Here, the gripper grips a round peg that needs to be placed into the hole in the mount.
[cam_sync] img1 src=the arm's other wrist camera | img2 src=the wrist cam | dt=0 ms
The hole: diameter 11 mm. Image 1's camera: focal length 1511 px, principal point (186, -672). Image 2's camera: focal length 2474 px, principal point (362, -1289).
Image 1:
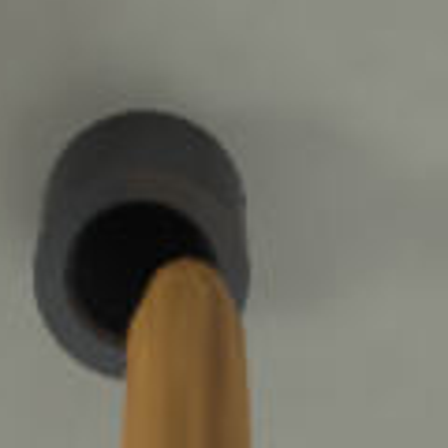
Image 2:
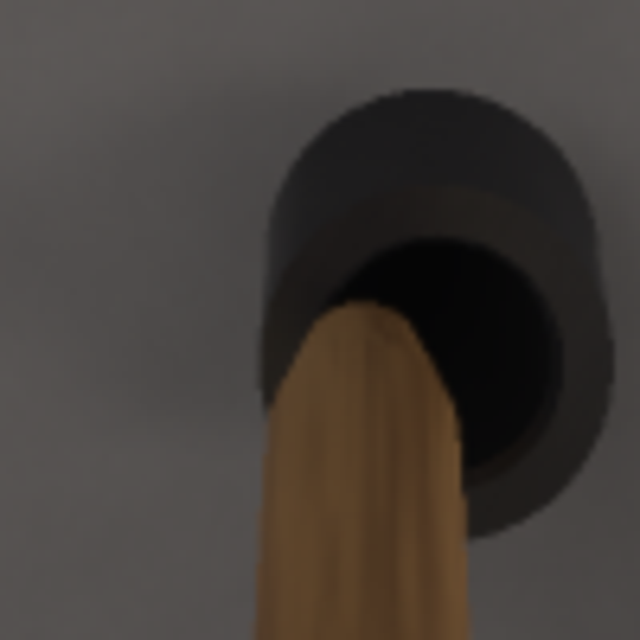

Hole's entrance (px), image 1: (141, 275)
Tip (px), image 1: (187, 297)
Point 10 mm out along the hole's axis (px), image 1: (137, 366)
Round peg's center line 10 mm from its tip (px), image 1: (187, 391)
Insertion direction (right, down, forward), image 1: [0.00, -0.02, 1.00]
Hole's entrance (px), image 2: (436, 364)
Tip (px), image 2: (361, 366)
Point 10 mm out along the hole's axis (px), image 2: (443, 513)
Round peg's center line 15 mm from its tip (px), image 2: (361, 605)
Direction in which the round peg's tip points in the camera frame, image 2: [0.00, 0.02, 1.00]
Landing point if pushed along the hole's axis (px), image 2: (361, 347)
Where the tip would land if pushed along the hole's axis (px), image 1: (187, 285)
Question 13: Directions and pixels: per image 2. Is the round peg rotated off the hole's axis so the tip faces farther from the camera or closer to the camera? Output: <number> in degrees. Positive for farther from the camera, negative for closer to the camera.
0
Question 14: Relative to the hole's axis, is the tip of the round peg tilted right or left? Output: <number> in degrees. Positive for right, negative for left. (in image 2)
0
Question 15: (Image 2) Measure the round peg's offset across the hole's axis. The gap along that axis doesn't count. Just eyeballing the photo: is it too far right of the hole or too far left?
It's too far left.
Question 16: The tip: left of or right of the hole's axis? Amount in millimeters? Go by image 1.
Right, 3.6 mm
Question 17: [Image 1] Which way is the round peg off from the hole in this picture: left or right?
right
